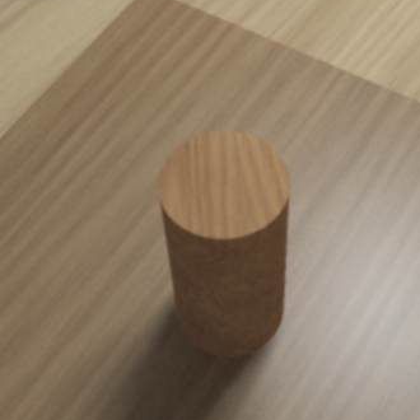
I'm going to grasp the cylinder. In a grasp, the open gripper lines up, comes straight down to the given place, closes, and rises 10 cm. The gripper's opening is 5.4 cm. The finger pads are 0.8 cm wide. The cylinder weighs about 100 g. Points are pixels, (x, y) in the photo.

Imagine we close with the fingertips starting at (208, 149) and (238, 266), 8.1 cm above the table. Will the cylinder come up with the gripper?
Yes
